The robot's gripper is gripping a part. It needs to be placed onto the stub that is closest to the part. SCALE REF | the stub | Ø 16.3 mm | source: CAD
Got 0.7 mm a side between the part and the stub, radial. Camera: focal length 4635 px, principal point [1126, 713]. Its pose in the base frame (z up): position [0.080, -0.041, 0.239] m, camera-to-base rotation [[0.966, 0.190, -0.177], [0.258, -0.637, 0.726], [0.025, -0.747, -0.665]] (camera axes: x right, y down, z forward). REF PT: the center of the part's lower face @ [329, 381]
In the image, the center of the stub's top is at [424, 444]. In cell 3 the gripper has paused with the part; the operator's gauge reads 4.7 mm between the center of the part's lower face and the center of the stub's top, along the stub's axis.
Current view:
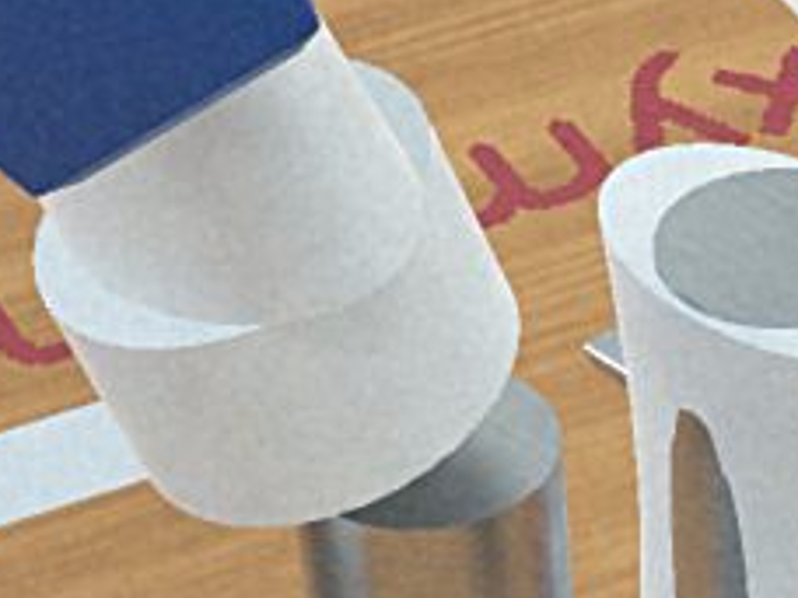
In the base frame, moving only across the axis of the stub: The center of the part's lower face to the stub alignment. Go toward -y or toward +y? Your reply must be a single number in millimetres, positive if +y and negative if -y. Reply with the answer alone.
+1.5

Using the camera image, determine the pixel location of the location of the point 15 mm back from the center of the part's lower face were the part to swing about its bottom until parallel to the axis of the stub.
[305, 172]

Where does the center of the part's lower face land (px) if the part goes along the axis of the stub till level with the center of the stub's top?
[336, 444]

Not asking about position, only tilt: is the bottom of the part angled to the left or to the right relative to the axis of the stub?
Right

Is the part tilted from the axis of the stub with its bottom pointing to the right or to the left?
Right

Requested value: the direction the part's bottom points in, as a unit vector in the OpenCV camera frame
[0.25, 0.65, 0.72]

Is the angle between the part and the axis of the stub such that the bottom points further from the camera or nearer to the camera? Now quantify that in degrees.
3° further

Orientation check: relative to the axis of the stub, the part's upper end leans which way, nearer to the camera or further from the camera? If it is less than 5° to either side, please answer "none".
none

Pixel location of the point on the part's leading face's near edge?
[345, 515]

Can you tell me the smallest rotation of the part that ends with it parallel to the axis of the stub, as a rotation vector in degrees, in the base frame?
[-10, 14, 0]

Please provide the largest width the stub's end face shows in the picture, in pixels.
275

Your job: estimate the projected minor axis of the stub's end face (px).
168

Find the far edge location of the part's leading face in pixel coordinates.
[314, 254]

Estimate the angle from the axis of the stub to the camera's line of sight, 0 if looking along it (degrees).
52

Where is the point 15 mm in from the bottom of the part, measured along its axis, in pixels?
[230, 196]
